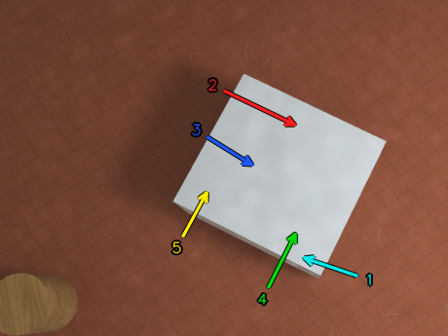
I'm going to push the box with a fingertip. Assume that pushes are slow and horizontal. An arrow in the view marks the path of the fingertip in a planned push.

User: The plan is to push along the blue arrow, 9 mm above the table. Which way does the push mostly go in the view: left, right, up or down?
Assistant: right

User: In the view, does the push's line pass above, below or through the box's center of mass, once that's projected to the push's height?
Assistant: Through it

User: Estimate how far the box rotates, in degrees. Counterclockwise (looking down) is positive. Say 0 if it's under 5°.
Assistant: 0
